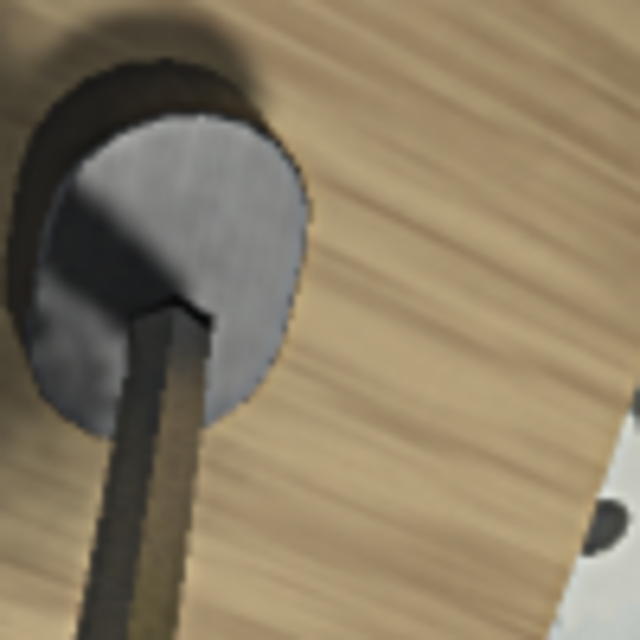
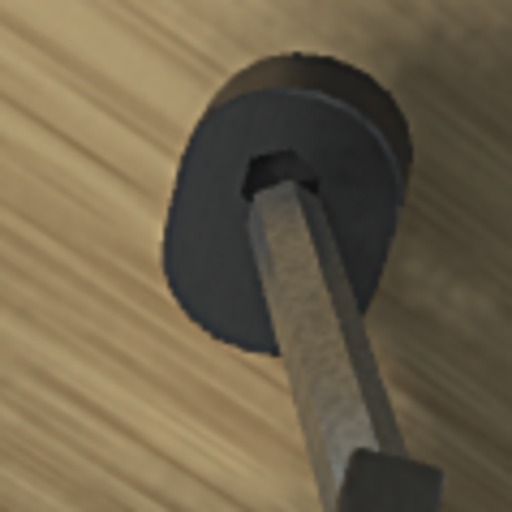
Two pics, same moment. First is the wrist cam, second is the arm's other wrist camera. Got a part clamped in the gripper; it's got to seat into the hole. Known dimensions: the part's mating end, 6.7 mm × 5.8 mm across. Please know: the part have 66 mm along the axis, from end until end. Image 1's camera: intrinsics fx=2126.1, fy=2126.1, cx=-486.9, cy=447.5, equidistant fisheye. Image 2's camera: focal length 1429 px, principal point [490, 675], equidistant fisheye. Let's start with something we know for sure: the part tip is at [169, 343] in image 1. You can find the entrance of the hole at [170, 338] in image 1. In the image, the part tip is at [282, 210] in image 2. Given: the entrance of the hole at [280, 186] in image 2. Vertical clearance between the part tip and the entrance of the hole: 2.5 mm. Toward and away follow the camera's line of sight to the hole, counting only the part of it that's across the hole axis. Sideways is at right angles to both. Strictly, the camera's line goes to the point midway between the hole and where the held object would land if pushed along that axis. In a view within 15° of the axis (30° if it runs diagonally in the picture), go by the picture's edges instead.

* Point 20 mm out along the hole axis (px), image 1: [246, 494]
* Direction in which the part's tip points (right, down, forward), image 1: [0.33, -0.51, 0.80]
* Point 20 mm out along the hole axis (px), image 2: [235, 296]
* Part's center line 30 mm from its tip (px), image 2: [348, 426]
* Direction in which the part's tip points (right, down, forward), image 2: [-0.26, -0.75, 0.61]
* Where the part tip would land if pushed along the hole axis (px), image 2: [287, 198]
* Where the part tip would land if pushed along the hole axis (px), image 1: [161, 326]
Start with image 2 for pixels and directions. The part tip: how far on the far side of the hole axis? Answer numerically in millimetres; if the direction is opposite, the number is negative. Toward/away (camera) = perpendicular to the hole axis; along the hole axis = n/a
1
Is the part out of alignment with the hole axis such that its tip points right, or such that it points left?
Left
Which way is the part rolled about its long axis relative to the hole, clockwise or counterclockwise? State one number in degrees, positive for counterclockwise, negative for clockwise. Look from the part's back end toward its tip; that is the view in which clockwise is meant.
2
